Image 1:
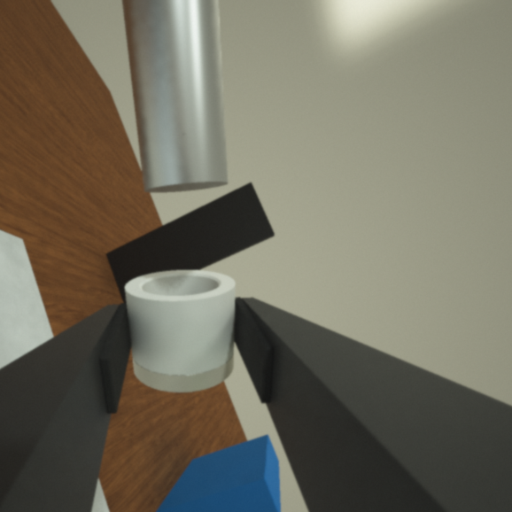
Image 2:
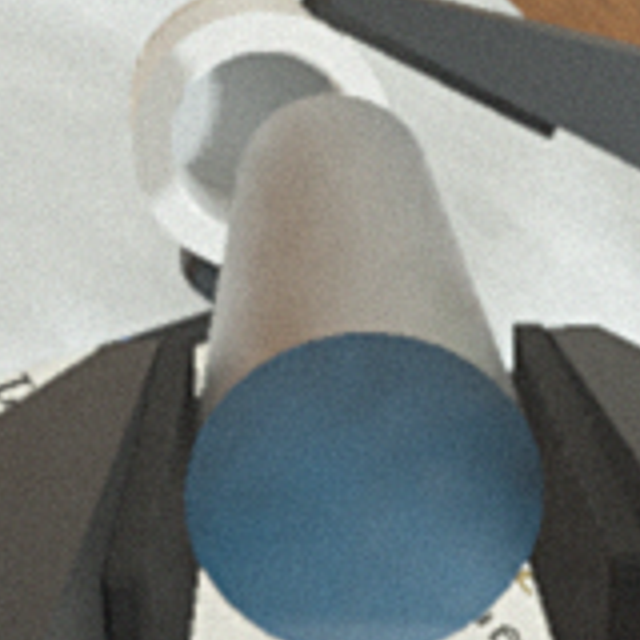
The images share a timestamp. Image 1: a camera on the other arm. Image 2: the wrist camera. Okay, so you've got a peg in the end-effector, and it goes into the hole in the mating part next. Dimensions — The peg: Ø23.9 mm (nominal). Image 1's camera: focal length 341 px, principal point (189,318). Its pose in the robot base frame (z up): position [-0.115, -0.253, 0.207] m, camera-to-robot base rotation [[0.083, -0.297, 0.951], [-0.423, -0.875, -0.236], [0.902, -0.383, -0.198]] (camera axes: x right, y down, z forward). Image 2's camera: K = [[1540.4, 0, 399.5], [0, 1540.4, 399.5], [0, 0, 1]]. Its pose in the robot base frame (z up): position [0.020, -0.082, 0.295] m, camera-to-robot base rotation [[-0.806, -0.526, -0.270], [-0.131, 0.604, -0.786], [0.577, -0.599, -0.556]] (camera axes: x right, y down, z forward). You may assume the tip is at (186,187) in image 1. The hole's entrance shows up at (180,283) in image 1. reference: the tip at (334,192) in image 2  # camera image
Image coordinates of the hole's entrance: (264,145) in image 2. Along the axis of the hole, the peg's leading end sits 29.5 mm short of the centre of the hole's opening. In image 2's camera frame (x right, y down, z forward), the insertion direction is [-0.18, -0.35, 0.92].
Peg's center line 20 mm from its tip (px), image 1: (179,108)
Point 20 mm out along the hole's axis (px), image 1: (177,220)
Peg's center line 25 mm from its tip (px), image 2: (339,245)
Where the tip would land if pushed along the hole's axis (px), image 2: (304,143)
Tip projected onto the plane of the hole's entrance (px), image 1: (189,287)
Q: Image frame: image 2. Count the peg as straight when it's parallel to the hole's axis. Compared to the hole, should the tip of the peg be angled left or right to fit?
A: Left.
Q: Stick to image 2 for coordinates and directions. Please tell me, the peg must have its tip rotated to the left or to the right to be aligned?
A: To the left.
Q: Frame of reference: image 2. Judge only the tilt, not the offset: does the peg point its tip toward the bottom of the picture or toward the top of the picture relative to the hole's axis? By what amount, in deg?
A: 0°
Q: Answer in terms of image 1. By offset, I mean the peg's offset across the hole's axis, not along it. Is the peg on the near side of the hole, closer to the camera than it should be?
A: Yes
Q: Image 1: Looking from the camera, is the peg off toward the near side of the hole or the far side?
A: Near side
